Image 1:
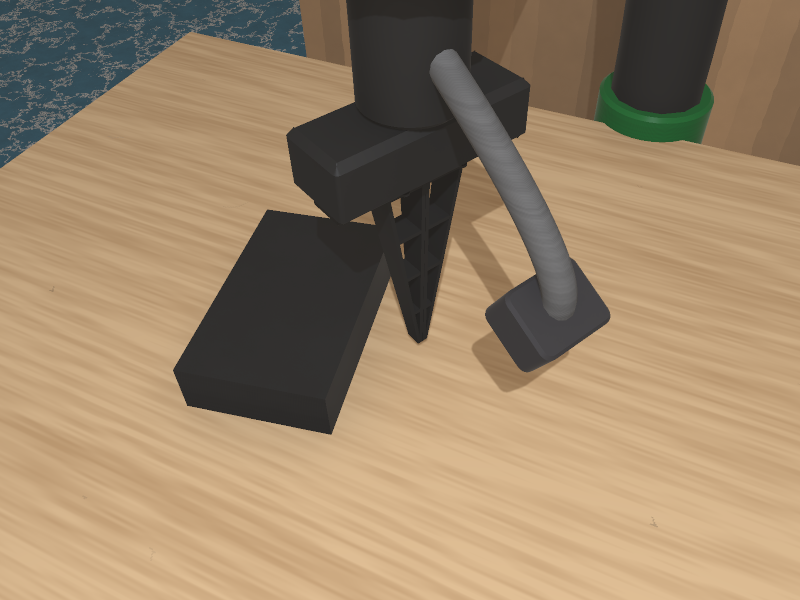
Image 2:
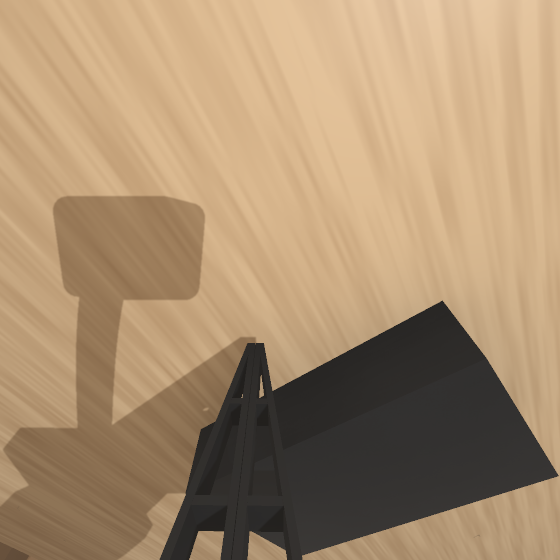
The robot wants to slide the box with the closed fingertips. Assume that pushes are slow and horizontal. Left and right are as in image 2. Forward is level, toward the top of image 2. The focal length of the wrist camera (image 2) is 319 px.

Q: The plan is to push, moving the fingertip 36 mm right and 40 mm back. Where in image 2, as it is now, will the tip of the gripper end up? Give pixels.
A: [334, 415]

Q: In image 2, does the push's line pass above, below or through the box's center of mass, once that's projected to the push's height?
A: Through it

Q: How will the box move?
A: It slides along with almost no turn.

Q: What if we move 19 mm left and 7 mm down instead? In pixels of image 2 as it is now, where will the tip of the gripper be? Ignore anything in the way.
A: [212, 339]

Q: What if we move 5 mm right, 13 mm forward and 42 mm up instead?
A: [261, 423]

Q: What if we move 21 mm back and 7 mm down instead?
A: [258, 374]

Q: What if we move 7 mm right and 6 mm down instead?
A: [273, 341]

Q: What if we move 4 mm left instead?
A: [247, 351]
